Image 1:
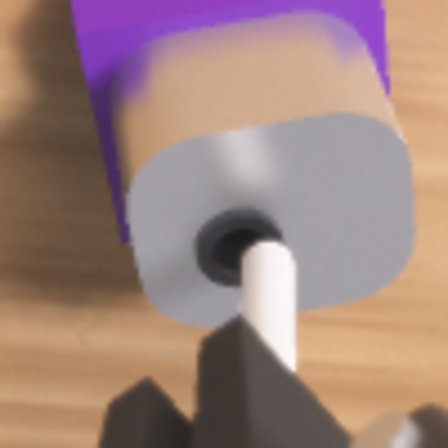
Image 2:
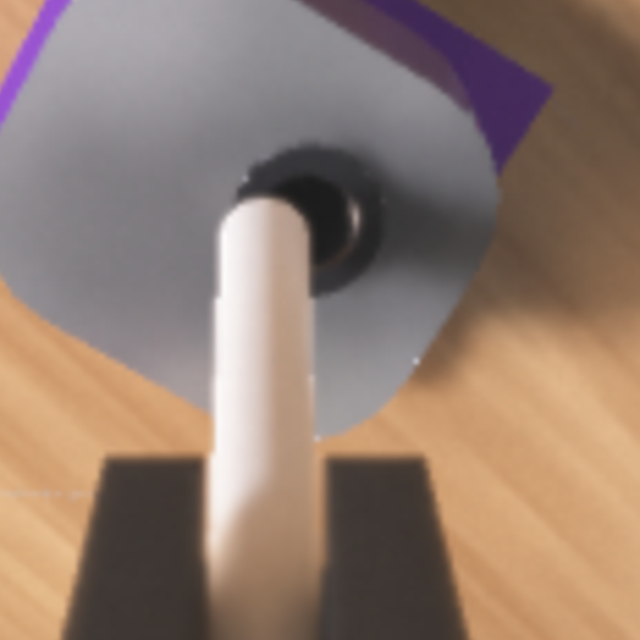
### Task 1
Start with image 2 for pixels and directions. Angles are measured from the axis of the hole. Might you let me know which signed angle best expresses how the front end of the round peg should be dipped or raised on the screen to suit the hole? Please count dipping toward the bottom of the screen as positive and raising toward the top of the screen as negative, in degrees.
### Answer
+14°

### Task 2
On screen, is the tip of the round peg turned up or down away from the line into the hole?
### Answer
up

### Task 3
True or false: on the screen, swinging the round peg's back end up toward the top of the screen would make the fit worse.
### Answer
False

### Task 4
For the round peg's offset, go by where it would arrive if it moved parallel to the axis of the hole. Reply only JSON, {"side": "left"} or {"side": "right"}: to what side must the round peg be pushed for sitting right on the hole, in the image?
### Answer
{"side": "right"}
